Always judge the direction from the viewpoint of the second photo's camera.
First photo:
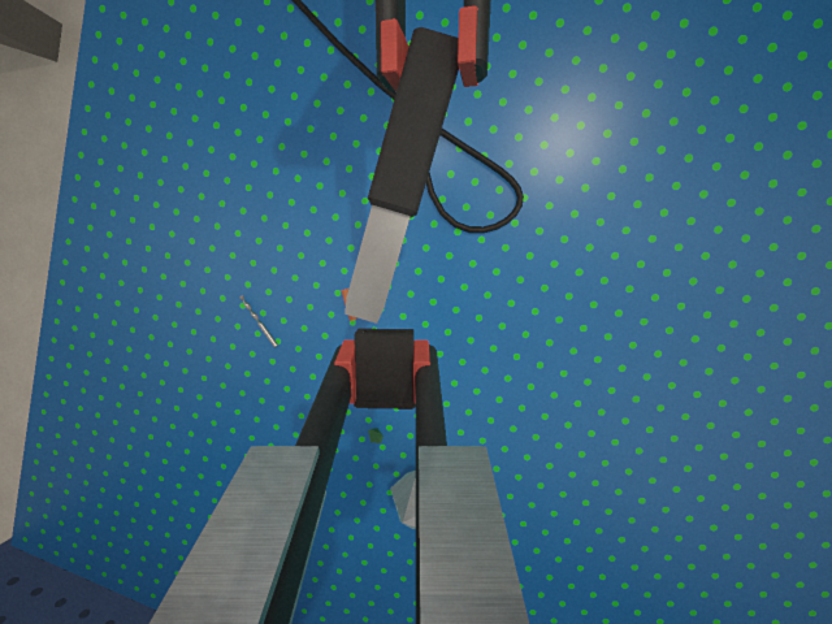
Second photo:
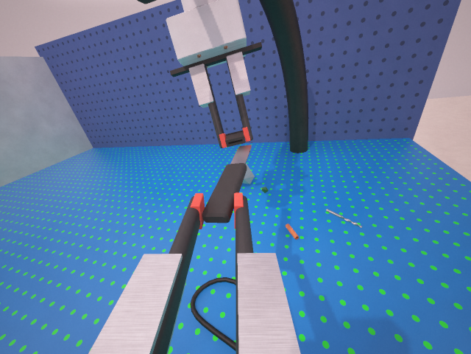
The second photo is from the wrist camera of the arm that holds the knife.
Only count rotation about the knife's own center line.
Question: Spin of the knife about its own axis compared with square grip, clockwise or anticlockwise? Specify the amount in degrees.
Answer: Anticlockwise, 13°
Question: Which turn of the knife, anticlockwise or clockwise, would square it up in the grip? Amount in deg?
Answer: Clockwise, 13°
